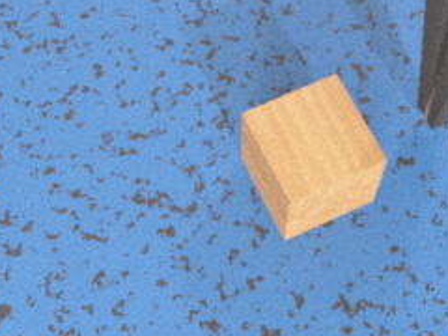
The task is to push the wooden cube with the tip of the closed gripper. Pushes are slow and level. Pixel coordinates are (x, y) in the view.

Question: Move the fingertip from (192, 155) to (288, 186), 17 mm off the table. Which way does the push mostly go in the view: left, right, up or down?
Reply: right

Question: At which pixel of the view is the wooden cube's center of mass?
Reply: (309, 158)

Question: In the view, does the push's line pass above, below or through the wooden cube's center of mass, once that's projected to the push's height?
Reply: Below it

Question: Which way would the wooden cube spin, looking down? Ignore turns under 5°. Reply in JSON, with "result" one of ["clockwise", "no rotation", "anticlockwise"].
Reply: {"result": "anticlockwise"}
